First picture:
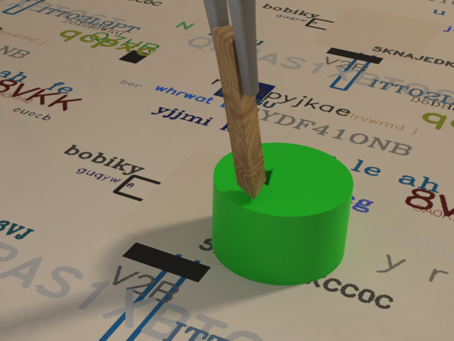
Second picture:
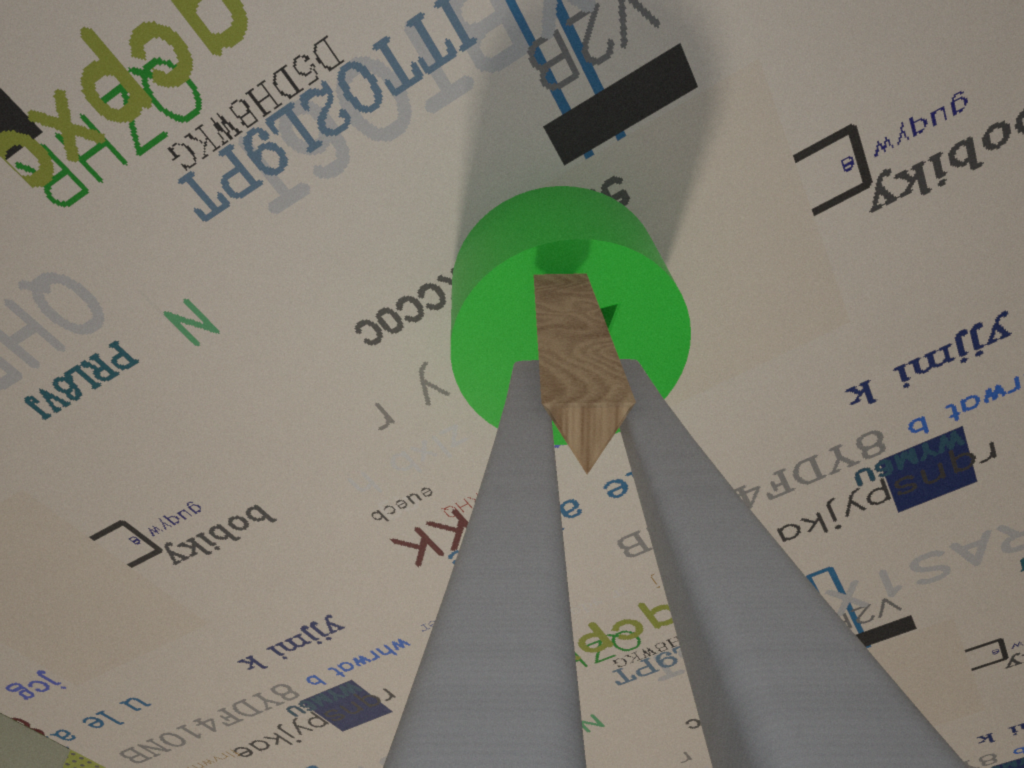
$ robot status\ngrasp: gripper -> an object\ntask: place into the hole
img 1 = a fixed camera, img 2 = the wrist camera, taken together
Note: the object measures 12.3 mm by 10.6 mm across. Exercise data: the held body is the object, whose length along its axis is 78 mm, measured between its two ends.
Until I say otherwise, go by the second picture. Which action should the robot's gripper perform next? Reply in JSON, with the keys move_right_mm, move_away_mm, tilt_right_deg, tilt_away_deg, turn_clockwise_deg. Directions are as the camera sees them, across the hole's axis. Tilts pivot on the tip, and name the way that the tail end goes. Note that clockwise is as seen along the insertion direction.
{"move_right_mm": 5.7, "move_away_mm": 13.6, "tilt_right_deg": 0, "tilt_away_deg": 14, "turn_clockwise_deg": -15}
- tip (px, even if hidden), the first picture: (252, 189)
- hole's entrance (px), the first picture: (261, 175)
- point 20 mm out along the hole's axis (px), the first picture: (264, 135)
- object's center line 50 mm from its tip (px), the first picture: (239, 93)
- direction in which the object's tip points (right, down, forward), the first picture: [0.12, 0.73, 0.67]
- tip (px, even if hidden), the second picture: (559, 288)
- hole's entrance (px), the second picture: (594, 325)
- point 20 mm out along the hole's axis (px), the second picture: (608, 370)
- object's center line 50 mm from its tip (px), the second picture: (574, 359)
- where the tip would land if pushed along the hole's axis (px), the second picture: (558, 284)
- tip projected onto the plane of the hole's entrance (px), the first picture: (252, 193)

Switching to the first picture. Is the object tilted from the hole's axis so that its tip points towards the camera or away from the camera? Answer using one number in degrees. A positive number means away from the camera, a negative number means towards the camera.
11.6

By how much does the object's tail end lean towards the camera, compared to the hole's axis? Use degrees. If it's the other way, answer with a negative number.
11.6
